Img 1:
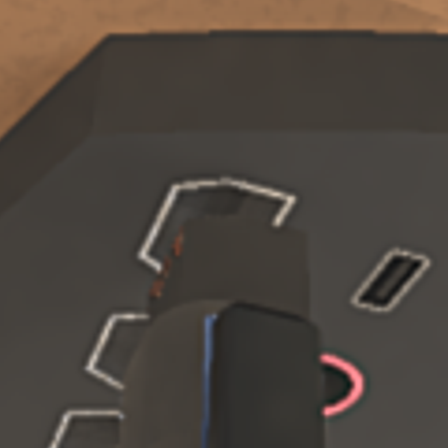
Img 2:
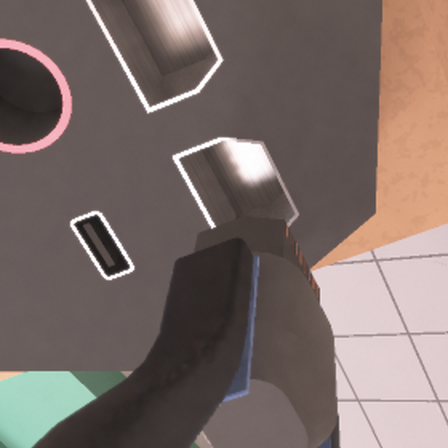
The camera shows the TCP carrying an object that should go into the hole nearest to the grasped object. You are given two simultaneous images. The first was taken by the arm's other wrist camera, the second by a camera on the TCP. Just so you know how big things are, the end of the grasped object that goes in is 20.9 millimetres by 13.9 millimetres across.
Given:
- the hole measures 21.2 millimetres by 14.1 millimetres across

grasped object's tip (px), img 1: [220, 268]
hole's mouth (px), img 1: [210, 234]
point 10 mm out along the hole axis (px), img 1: [208, 292]
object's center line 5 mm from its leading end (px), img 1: [219, 300]
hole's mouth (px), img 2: [241, 194]
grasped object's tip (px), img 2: [263, 267]
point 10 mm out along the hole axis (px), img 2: [237, 223]
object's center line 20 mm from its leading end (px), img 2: [258, 345]
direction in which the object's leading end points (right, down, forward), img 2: [0.00, -0.47, 0.88]
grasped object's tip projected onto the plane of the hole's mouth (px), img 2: [267, 228]
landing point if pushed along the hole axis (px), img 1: [222, 195]
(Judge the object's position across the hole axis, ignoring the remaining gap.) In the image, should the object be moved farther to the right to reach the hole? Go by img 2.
No
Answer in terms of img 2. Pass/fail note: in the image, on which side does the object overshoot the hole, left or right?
Right
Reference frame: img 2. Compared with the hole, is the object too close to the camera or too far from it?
Too far
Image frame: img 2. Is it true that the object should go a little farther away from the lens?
No
